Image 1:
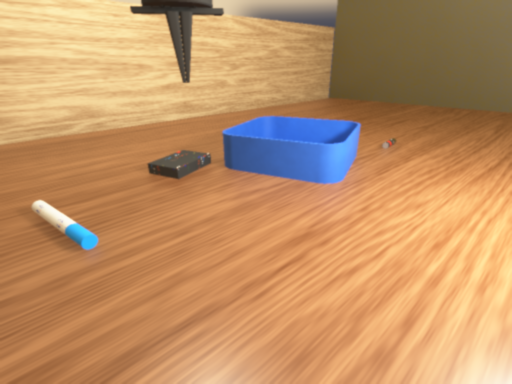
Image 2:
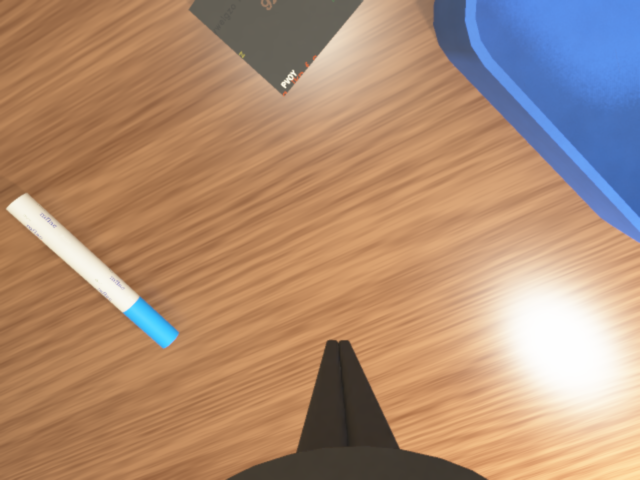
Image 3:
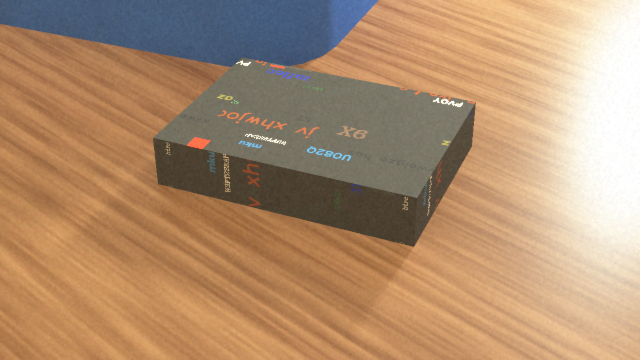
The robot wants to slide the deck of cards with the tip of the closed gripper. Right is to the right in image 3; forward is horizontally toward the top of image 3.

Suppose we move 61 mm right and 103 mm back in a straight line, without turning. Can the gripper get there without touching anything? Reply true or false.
true
